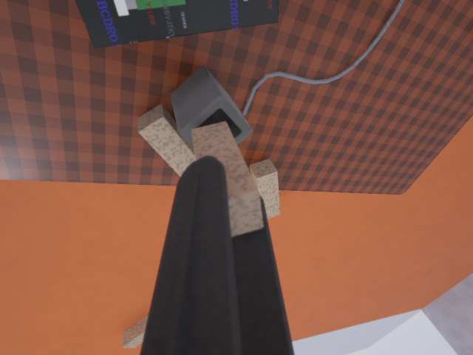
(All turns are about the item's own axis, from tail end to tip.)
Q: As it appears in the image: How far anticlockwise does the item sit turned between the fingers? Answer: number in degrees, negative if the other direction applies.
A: -29
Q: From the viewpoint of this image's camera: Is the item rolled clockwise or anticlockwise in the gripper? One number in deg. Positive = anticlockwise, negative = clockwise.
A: -29
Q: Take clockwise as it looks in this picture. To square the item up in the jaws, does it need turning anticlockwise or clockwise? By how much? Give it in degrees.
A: Anticlockwise, 29°
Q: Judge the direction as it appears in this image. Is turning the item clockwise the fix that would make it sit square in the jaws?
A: No
